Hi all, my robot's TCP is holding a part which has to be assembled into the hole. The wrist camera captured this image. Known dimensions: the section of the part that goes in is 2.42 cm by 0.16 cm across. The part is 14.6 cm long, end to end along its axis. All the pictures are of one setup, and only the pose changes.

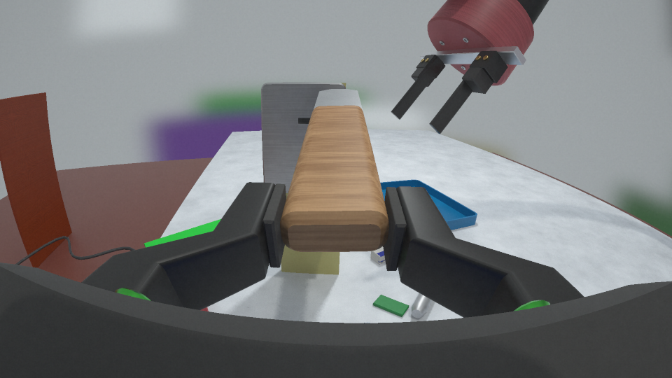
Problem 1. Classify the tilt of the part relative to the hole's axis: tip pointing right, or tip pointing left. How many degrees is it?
0°

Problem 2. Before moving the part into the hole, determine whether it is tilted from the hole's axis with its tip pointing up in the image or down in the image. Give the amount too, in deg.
11° up

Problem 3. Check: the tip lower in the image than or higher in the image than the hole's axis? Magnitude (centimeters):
2.3 cm higher

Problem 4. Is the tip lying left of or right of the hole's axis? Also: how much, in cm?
1.5 cm right
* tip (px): (338, 89)
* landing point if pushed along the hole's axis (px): (338, 89)
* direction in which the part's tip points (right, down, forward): [0.01, -0.52, 0.86]

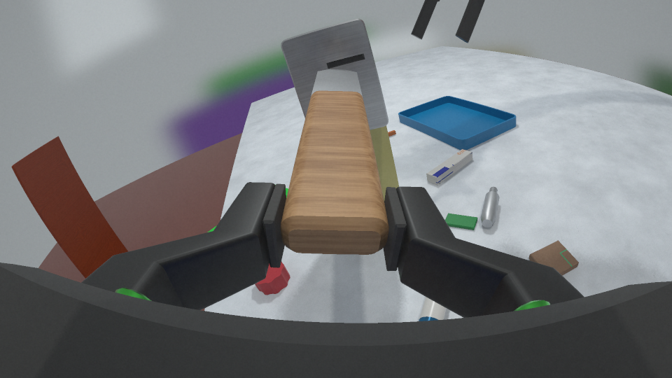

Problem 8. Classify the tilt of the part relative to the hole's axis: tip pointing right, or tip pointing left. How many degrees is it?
0°

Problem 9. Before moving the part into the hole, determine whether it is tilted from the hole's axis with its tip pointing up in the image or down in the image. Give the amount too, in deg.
6° up

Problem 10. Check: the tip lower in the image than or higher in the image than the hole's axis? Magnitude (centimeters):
0.4 cm lower

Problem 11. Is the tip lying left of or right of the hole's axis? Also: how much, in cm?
0.6 cm left
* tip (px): (337, 69)
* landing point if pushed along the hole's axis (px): (337, 66)
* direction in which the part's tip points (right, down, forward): [0.01, -0.60, 0.80]

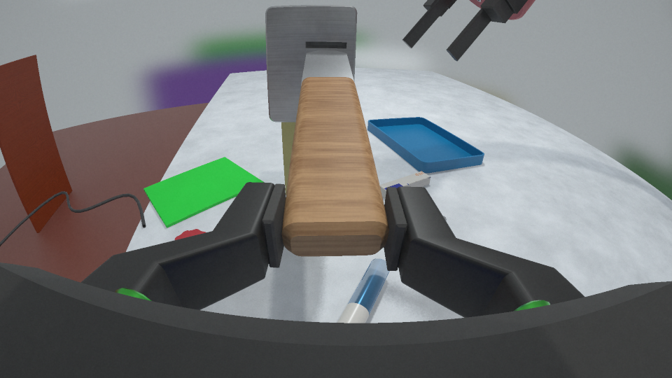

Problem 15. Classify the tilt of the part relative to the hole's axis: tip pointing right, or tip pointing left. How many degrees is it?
3° left

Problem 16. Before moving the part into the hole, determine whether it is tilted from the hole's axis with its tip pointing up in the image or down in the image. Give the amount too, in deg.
11° up

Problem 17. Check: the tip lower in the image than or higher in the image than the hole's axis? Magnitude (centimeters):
0.3 cm lower

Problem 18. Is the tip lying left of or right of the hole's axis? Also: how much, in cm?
0.1 cm right
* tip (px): (326, 50)
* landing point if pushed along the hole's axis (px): (327, 49)
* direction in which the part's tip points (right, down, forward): [-0.04, -0.67, 0.74]

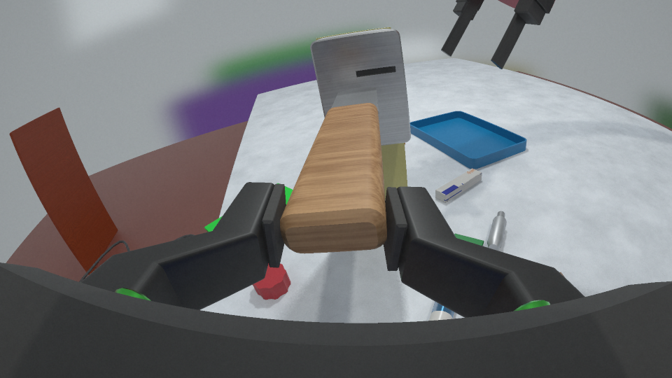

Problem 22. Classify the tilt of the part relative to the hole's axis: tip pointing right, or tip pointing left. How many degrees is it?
3° right

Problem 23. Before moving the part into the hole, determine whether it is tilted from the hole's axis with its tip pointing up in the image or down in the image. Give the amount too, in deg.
0°

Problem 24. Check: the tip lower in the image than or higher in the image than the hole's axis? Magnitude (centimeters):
1.1 cm lower

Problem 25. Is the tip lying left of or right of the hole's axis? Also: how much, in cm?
1.2 cm left
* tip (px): (357, 88)
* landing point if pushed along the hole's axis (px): (357, 85)
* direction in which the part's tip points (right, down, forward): [0.10, -0.52, 0.85]

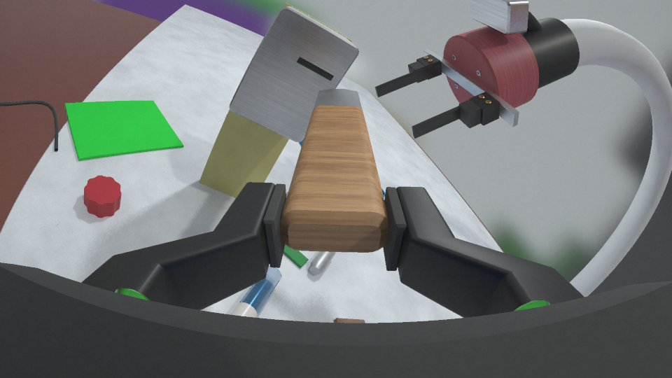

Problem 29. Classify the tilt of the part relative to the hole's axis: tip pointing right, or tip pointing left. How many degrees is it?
5° right

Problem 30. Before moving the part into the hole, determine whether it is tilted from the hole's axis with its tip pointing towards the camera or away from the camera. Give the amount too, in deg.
7° away

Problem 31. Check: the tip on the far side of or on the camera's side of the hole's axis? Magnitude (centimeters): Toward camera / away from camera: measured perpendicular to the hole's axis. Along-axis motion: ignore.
1.6 cm to the far side

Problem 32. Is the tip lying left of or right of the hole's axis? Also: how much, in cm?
1.0 cm right
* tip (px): (338, 89)
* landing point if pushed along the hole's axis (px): (336, 84)
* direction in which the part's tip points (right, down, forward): [0.01, -0.52, 0.86]
